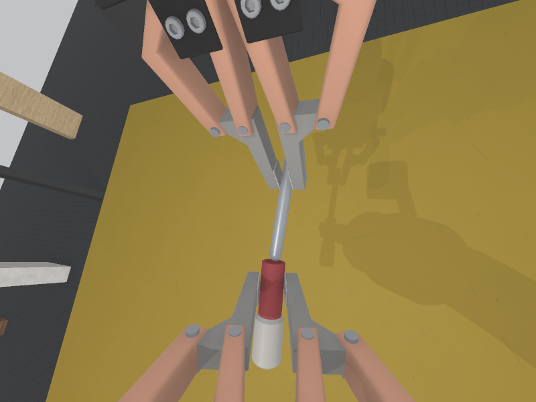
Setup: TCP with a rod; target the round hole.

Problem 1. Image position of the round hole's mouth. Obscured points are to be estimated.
(273, 261)

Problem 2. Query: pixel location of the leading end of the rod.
(274, 260)

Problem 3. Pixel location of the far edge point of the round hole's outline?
(273, 259)

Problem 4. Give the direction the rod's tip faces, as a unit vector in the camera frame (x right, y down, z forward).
[-0.16, 0.98, -0.10]

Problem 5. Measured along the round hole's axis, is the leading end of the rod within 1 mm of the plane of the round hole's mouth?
Yes

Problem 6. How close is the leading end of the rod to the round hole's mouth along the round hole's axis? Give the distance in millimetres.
0.2 mm

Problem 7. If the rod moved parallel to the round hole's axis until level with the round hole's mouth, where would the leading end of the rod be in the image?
(274, 261)

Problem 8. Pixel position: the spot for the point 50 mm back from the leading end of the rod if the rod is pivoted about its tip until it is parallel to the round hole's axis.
(281, 175)

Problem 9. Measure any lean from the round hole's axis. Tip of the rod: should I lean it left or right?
Right.

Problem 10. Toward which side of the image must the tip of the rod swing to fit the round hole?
Right

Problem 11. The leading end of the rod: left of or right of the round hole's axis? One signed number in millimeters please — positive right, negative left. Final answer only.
0.4

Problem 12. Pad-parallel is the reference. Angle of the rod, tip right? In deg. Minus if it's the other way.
-3

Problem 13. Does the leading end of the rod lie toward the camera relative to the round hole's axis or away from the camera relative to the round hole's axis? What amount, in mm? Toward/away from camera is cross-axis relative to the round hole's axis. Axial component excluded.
Unclear from this view: probably between 0.0 mm and 10.0 mm away. I'd look again from closer, or from another side.
